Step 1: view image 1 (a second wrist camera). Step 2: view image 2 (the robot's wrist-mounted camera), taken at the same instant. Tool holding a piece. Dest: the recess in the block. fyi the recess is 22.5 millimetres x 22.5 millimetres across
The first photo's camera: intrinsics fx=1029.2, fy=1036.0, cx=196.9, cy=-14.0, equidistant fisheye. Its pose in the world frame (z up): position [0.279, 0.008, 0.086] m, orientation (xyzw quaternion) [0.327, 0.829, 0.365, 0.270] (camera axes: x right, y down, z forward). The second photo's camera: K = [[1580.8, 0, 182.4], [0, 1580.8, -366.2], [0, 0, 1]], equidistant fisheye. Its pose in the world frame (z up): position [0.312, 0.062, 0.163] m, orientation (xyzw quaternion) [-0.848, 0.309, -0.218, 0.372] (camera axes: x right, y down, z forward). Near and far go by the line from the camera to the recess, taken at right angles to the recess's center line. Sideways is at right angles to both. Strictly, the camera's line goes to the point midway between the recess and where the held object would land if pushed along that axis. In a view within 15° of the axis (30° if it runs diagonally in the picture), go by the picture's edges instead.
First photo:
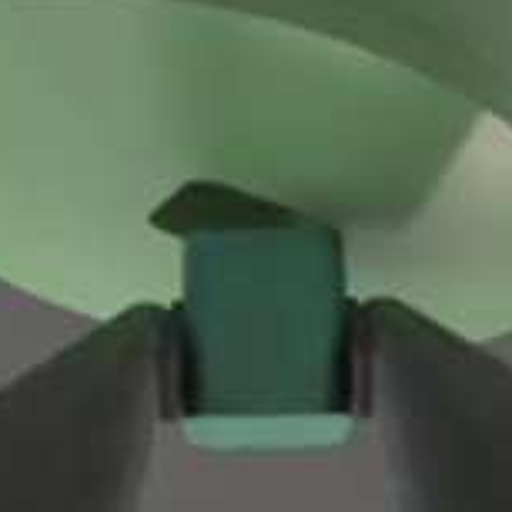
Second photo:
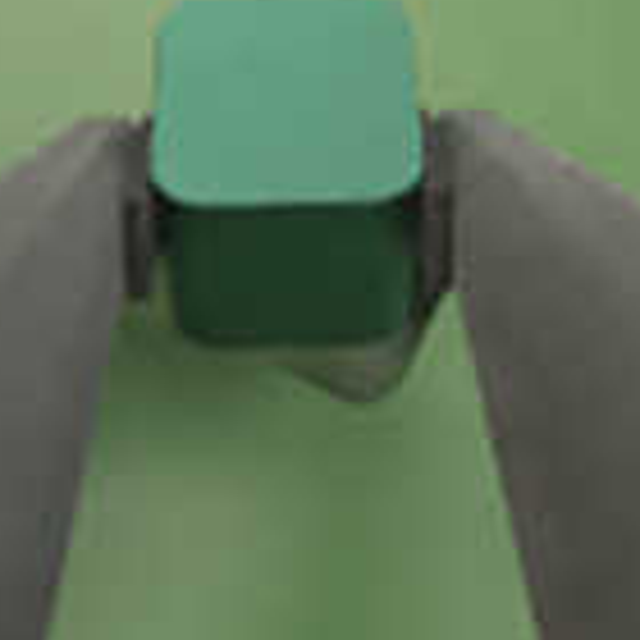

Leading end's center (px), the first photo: (263, 256)
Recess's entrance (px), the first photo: (237, 226)
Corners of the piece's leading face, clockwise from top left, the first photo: (180, 229), (345, 225), (336, 279), (191, 282)
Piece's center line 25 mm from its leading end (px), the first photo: (266, 430)
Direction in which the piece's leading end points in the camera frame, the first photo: [0.01, -0.82, 0.58]
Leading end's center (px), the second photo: (288, 249)
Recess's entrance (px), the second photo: (326, 277)
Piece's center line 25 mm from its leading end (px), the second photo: (285, 96)
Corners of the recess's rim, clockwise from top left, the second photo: (275, 144), (471, 243), (381, 420), (169, 310)
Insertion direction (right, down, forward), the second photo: [-0.14, 0.77, 0.63]
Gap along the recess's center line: 3.6 mm
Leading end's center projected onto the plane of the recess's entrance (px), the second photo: (280, 266)
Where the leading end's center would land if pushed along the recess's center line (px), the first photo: (268, 233)
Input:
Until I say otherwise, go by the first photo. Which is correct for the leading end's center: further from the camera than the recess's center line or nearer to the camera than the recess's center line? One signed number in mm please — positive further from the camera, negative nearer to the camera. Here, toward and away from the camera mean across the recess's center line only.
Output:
0.5
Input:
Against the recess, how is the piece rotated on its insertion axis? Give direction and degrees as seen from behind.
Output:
Anticlockwise 27.0°
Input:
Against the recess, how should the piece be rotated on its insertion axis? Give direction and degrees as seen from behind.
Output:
Clockwise 27.0°
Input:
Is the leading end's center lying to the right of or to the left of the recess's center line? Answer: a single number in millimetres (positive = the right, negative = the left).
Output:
4.5
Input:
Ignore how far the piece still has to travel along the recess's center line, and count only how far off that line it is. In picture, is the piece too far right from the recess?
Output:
Yes
